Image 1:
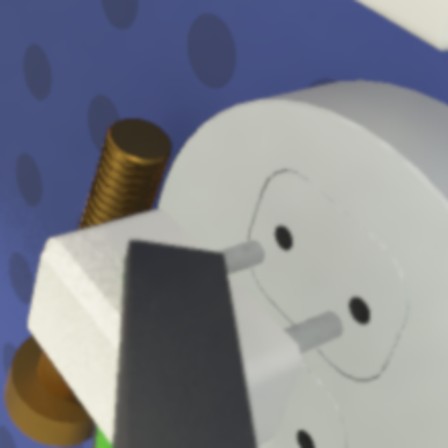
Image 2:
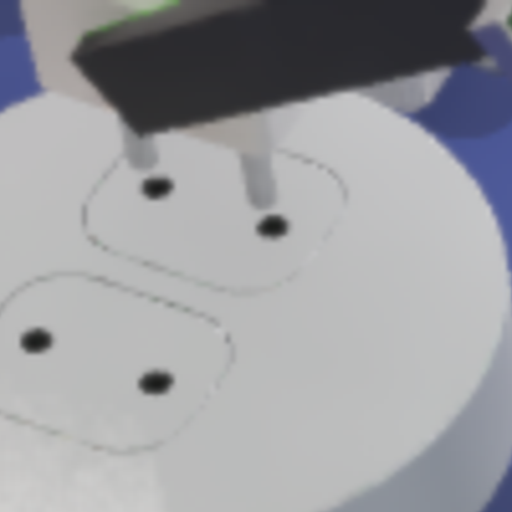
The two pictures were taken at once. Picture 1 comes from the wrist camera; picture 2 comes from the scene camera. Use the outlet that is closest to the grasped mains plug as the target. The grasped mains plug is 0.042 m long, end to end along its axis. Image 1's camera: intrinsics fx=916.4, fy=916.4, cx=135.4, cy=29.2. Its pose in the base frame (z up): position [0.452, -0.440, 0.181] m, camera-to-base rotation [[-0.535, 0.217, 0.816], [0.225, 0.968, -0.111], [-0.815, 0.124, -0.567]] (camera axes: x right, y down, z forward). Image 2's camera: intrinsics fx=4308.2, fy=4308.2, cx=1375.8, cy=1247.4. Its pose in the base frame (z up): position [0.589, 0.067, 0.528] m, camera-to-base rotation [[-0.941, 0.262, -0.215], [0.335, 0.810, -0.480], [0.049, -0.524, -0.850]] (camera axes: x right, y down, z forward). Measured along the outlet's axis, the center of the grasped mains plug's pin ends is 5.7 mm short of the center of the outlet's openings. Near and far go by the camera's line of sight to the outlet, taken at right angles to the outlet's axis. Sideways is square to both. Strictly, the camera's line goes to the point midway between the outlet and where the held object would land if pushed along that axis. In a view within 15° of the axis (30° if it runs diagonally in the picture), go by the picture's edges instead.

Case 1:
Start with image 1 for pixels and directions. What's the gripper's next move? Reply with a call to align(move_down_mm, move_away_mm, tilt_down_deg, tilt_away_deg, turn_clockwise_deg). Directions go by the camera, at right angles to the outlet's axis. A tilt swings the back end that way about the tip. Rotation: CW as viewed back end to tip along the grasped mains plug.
align(-0.5, -0.9, 1, 2, 2)
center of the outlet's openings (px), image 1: (320, 272)
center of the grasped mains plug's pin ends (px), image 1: (294, 285)
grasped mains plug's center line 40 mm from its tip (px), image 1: (99, 359)
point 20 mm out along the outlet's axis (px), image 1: (232, 307)
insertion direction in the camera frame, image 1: [0.81, -0.12, 0.57]
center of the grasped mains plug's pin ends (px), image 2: (203, 182)
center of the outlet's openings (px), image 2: (215, 207)
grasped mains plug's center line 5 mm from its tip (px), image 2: (198, 156)
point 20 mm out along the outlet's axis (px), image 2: (189, 103)
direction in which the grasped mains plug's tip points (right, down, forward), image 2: [-0.07, 0.55, 0.83]
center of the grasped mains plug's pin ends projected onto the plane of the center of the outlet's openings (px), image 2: (210, 211)
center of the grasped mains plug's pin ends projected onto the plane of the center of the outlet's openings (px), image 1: (318, 276)

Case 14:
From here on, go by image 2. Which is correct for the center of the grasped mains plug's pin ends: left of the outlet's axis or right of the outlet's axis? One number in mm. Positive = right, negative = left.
-0.7
